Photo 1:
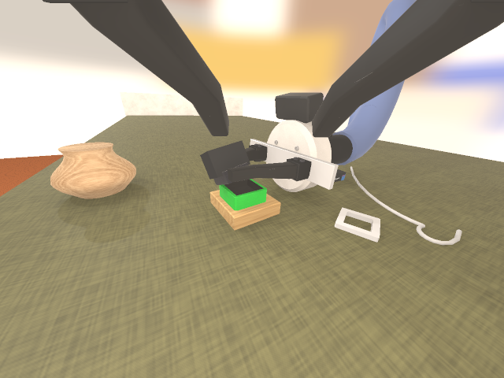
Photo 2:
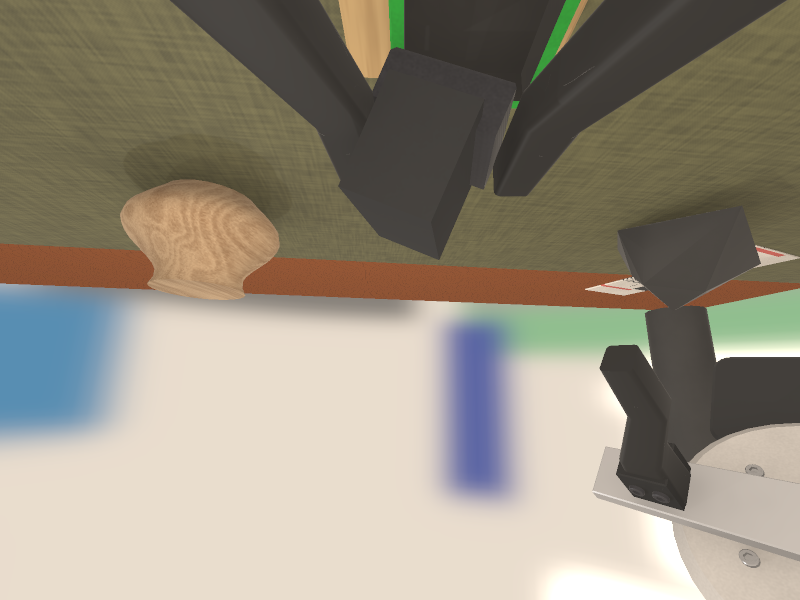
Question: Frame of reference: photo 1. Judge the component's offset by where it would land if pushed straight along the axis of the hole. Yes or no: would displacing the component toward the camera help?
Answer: No
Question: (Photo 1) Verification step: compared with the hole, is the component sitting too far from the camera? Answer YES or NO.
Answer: NO
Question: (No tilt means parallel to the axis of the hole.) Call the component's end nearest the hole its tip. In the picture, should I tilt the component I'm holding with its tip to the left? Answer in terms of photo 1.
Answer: Yes
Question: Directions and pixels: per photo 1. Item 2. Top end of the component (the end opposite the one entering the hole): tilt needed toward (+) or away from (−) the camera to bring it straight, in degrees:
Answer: 15°
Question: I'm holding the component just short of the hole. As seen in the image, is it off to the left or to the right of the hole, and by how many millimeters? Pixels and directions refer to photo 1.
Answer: To the left, 9.1 mm
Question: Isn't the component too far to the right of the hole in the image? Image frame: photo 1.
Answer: No
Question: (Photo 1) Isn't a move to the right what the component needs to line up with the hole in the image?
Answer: Yes
